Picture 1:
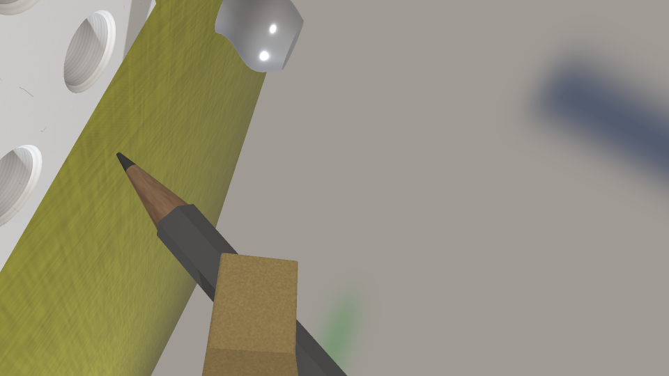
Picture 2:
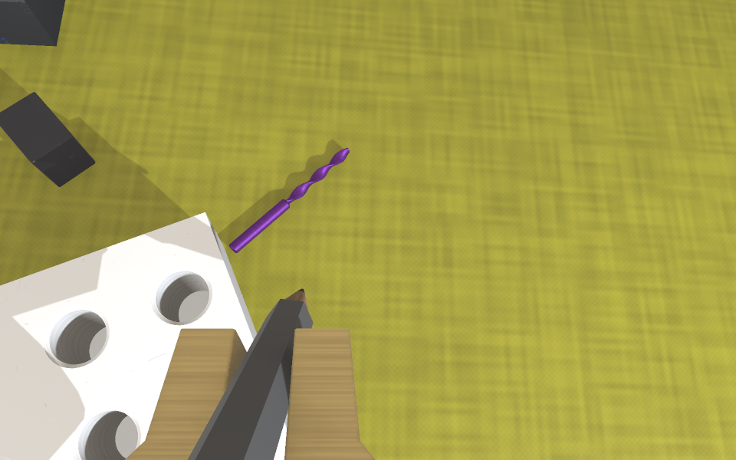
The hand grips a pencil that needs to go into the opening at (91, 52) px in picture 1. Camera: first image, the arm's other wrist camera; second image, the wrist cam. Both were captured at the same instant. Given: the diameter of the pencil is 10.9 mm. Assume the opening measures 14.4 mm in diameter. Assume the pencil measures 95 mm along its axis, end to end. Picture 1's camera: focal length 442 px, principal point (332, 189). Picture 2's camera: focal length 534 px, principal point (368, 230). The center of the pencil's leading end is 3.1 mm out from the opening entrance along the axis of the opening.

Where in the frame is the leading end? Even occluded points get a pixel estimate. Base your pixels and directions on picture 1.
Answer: (118, 153)

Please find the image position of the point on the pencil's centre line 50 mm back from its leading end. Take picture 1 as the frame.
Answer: (248, 303)

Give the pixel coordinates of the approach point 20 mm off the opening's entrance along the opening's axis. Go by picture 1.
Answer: (192, 99)

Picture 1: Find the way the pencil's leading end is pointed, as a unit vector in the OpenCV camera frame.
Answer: [-0.69, -0.68, 0.24]

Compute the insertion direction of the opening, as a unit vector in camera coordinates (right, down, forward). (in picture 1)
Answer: [-0.90, -0.41, -0.13]

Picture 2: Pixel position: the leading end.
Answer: (302, 290)

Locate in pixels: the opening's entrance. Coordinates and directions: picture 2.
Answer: (181, 295)

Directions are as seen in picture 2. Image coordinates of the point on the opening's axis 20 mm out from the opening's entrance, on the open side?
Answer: (162, 278)

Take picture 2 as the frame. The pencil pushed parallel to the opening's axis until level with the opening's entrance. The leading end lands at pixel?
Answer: (302, 292)

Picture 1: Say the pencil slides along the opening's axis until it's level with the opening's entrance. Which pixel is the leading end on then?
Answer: (106, 148)

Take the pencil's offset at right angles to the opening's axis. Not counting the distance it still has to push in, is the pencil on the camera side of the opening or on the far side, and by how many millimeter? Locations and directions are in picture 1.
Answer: On the far side, 27.9 mm.

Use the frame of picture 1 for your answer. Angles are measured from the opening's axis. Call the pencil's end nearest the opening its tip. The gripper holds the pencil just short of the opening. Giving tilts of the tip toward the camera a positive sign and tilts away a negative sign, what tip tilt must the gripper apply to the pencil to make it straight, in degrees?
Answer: +21.5°

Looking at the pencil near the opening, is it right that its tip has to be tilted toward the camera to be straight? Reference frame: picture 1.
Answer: Yes

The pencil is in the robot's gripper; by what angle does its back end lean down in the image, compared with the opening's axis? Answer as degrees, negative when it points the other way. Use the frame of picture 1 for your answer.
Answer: +20.4

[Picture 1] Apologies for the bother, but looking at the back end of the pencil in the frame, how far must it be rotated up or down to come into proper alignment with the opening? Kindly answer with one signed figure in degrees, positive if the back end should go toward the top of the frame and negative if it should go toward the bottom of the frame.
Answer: +20.4°

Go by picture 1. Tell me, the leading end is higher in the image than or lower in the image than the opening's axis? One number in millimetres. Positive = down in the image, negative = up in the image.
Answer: +17.3

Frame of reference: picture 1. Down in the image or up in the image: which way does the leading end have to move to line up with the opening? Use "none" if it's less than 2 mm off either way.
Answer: up
